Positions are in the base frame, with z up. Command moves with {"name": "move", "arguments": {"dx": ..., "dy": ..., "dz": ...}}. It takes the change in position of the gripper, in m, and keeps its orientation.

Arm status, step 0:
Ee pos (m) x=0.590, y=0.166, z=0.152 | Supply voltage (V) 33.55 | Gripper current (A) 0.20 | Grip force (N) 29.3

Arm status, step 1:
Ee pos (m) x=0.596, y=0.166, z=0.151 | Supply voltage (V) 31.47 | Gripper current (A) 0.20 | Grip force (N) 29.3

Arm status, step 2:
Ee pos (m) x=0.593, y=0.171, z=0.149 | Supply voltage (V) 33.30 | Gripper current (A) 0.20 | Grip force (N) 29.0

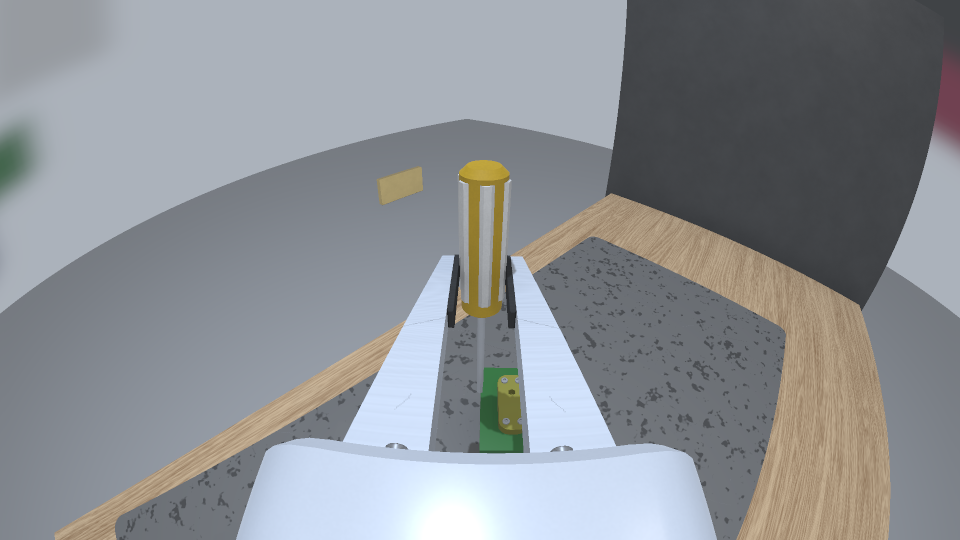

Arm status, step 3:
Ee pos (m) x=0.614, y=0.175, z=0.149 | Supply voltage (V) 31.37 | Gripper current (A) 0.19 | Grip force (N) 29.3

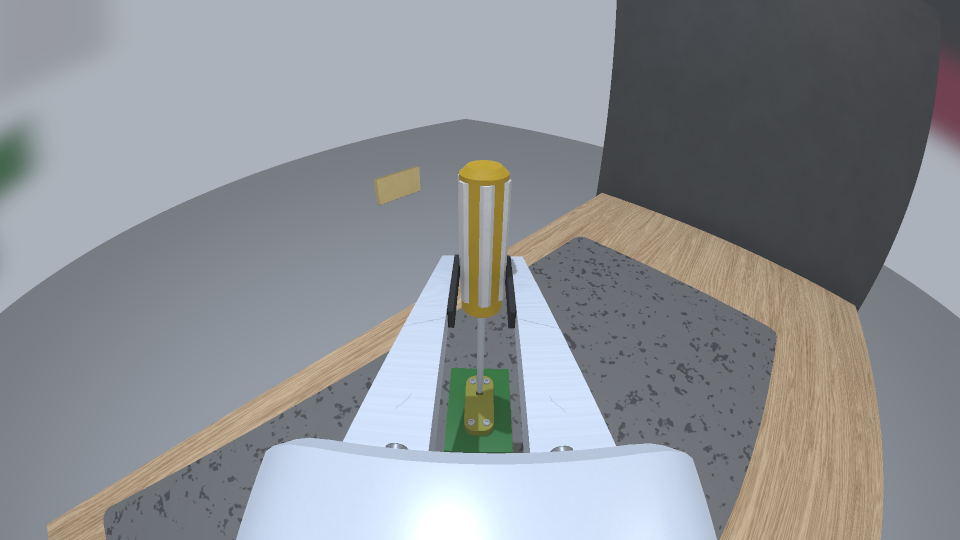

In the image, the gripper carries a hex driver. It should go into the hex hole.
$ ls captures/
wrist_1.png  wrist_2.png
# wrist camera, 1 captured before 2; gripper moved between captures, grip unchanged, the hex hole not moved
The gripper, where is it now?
x=0.614, y=0.175, z=0.149

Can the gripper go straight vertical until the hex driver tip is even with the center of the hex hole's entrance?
{"name": "move", "arguments": {"dx": 0.000, "dy": 0.000, "dz": -0.002}}
